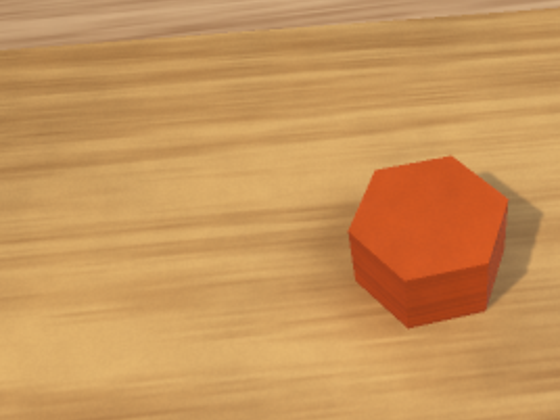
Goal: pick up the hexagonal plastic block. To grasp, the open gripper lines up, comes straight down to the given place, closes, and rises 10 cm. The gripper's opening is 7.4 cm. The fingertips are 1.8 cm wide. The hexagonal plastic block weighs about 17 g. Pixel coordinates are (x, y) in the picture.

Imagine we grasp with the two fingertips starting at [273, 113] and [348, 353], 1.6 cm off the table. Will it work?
No
